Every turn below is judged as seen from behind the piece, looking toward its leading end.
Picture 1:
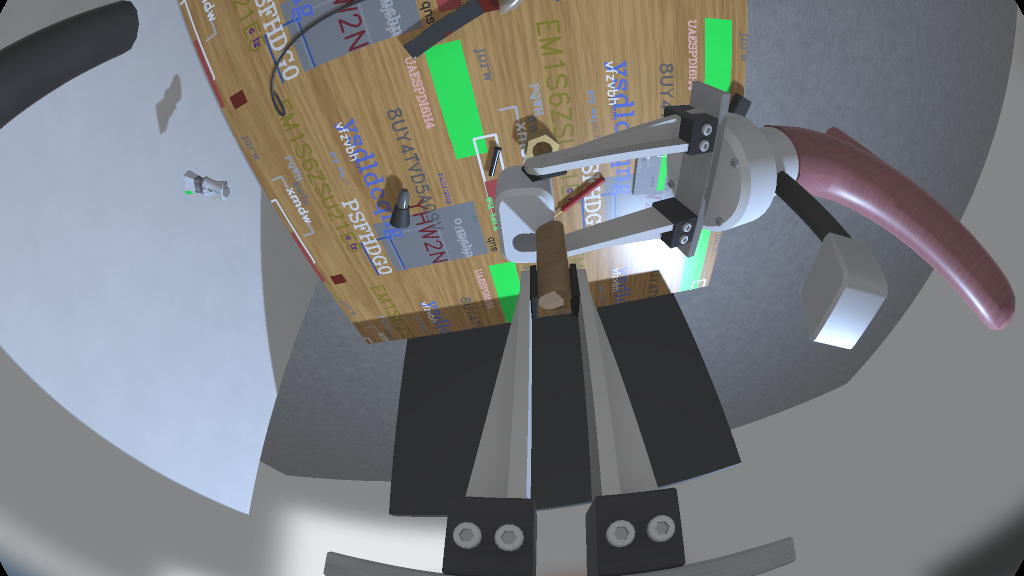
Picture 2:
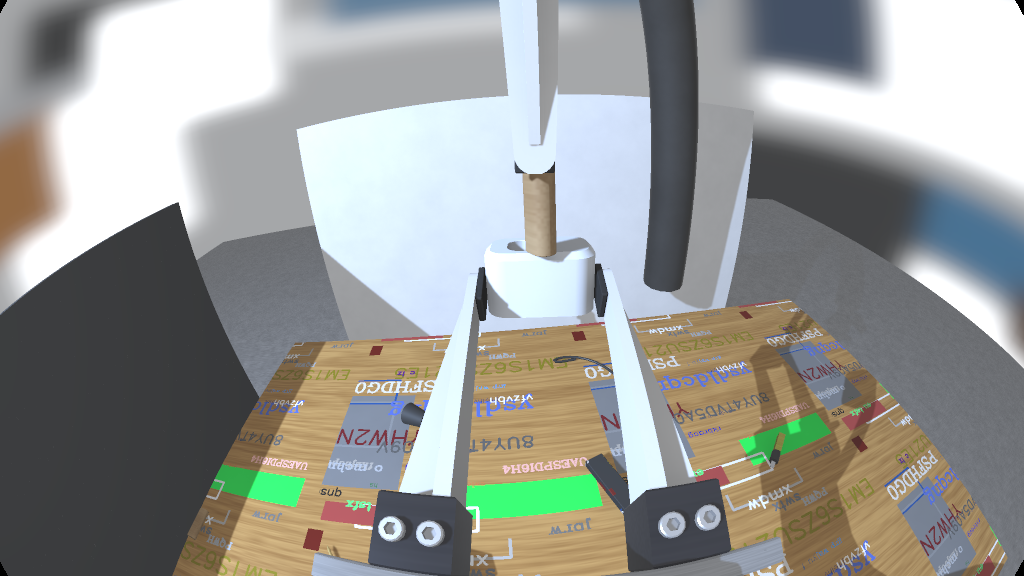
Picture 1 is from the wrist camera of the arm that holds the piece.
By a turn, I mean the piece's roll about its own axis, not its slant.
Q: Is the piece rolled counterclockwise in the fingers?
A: yes

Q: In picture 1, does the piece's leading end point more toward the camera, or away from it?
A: away
